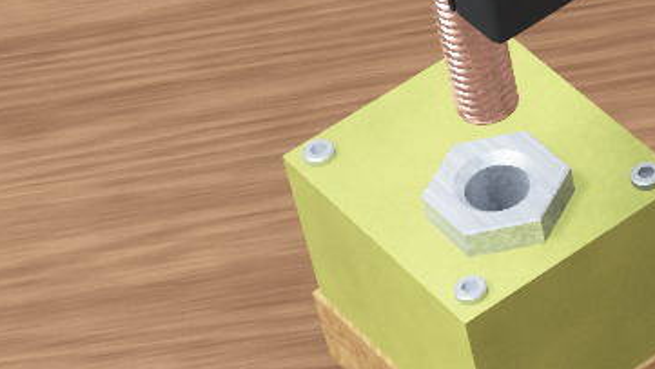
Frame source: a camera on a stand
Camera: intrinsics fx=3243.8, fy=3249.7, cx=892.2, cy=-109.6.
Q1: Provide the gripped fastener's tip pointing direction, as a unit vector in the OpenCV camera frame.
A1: [0.08, 0.77, 0.64]
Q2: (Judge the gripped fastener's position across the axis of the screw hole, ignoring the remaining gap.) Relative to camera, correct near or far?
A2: Far
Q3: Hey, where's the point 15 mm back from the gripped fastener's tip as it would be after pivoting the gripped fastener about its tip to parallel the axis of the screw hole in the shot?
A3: (474, 44)
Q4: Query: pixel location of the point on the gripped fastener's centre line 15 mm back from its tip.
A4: (474, 43)
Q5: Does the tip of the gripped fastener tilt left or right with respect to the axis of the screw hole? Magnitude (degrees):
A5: 0°
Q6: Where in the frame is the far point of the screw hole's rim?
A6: (490, 158)
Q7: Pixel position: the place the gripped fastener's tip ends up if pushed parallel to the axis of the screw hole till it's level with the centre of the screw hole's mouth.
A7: (519, 246)
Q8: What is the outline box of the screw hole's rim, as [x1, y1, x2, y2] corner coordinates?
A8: [462, 157, 528, 204]
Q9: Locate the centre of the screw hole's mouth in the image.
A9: (495, 180)
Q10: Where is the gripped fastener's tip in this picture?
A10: (487, 104)
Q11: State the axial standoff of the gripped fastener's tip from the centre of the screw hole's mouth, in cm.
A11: 3.7 cm
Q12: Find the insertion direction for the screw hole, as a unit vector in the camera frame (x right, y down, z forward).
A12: [0.08, 0.76, 0.64]
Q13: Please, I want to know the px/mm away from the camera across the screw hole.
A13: 3.6
